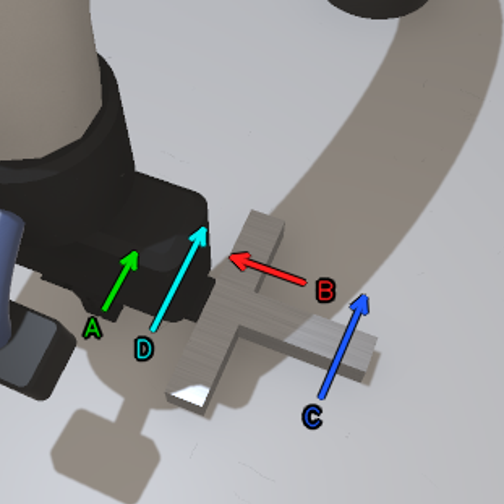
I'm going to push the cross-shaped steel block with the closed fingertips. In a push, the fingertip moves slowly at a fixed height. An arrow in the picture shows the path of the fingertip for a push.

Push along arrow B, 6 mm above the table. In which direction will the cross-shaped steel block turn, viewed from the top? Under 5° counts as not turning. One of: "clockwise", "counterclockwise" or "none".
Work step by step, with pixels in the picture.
The push goes from (303, 282) to (233, 257).
In the picture, it goes mostly left.
The center of mass is at (228, 308).
The push's line passes above the center of mass.
Pushing left, above the center of mass, turns it counterclockwise.
Answer: counterclockwise
